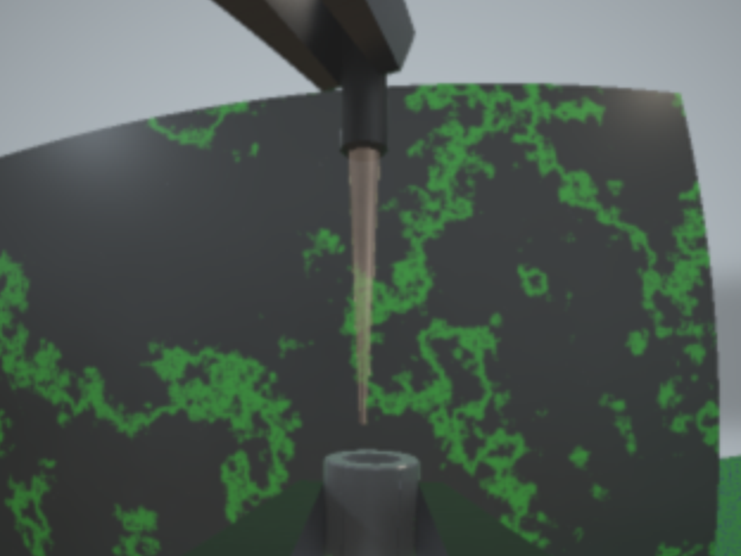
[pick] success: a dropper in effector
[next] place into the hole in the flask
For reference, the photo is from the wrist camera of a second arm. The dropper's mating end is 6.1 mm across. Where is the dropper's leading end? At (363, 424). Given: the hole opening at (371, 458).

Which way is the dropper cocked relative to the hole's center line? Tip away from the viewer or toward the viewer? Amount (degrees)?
toward, 3 degrees
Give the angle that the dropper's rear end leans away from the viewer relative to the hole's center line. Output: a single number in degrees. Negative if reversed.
3
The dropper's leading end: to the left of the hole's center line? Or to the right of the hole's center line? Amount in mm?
left, 1.8 mm
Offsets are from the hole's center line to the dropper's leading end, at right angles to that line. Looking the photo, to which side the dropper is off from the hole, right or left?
Left
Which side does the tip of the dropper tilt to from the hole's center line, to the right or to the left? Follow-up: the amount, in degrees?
right, 1 degree
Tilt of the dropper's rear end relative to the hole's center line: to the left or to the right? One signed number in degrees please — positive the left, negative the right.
1
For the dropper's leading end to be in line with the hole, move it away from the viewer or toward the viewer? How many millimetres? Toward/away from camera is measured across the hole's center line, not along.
Hard to tell from this view: probably between 5.0 mm toward and 6.0 mm away. I'd look again from closer, or from another side.
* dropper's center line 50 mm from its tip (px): (363, 168)
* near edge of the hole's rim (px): (372, 463)
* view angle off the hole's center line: 80 degrees
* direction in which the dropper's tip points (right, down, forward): [0.00, 1.00, 0.00]
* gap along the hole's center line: 6.9 mm
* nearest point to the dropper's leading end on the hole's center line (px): (372, 422)
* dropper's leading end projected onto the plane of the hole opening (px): (362, 460)
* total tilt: 3 degrees
